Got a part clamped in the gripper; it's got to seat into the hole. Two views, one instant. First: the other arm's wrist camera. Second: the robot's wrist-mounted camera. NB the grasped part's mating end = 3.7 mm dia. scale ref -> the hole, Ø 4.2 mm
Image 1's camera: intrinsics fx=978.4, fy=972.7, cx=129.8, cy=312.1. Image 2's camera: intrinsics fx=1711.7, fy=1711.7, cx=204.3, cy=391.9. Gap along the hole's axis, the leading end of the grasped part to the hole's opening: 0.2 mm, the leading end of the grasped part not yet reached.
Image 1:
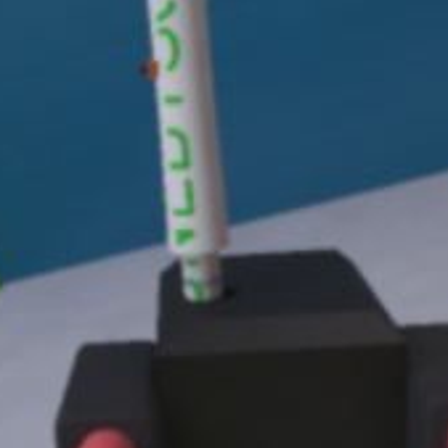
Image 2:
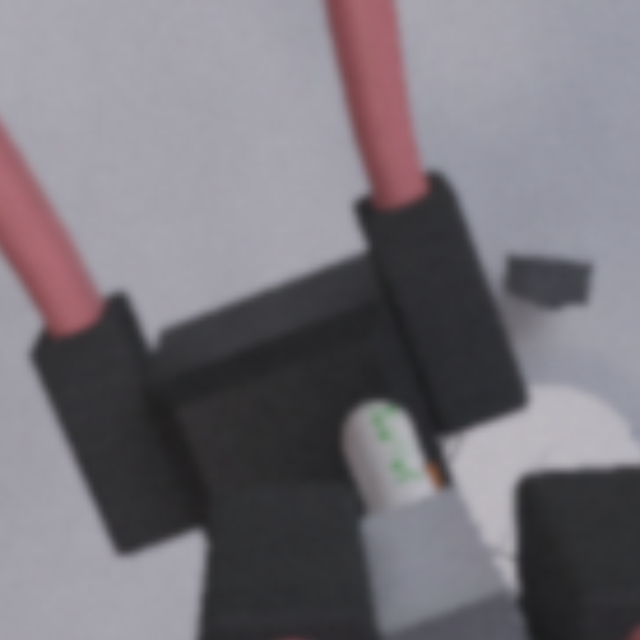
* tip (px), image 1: (204, 294)
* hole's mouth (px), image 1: (217, 293)
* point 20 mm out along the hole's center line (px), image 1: (206, 88)
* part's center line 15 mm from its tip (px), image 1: (189, 143)
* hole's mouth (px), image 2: (361, 439)
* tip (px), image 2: (372, 424)
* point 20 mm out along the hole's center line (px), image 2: (375, 509)
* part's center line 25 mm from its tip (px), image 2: (402, 504)
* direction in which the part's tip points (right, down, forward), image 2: [0.01, -0.21, 0.98]
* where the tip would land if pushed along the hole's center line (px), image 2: (372, 423)
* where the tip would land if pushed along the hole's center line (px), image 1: (204, 296)
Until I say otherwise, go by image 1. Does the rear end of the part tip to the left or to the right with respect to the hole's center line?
left
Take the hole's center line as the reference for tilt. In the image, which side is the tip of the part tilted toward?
Right
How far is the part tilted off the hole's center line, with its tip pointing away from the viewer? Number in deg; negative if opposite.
1
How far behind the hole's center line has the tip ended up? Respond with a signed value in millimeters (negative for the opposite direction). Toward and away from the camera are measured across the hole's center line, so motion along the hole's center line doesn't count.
-1
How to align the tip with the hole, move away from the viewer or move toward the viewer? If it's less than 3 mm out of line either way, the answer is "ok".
ok
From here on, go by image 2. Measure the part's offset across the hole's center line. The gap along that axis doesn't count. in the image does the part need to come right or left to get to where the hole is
left
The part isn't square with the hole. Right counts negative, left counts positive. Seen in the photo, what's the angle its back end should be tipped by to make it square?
2°
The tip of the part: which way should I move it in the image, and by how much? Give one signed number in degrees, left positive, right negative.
-2°
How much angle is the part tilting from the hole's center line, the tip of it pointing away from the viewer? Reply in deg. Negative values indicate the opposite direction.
1
